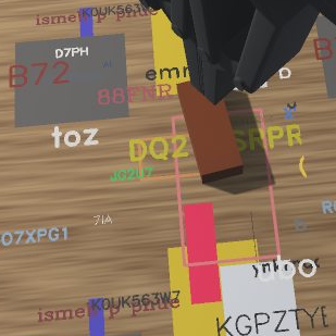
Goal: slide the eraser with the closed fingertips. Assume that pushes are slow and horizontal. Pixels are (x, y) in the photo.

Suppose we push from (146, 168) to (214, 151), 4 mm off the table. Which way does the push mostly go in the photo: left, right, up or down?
right

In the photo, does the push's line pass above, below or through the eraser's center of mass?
Below it

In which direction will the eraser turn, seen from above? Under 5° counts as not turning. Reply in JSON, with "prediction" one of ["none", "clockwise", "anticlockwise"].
{"prediction": "anticlockwise"}
